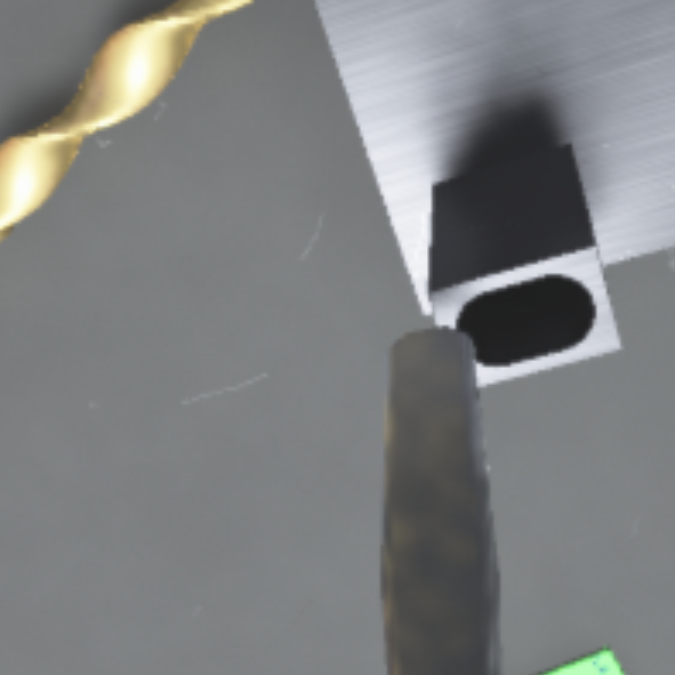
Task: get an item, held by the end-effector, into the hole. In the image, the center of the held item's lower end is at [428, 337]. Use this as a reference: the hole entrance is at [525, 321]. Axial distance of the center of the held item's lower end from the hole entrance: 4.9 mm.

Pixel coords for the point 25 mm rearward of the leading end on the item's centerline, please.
[433, 443]
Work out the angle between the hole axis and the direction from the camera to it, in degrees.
26
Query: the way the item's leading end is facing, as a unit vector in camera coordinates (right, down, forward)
[-0.05, -0.55, 0.83]
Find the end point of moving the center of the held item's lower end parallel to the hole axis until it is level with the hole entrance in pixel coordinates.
[428, 318]
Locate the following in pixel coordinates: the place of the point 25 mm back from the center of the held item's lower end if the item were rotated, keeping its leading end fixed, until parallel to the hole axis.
[423, 446]
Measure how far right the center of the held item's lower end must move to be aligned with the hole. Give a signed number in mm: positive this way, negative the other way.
11.8
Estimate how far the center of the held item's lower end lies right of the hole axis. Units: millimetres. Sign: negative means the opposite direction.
-11.8
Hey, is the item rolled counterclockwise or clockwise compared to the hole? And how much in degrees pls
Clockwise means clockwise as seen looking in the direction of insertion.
6 deg clockwise
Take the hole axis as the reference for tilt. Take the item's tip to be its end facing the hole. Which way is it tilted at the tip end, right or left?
left
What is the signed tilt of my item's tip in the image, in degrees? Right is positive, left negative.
-2°
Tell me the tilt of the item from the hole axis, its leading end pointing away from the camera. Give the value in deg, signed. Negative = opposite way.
1
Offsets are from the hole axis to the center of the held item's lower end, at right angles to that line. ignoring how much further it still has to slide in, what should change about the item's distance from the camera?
make it farther
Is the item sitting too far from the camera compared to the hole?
No
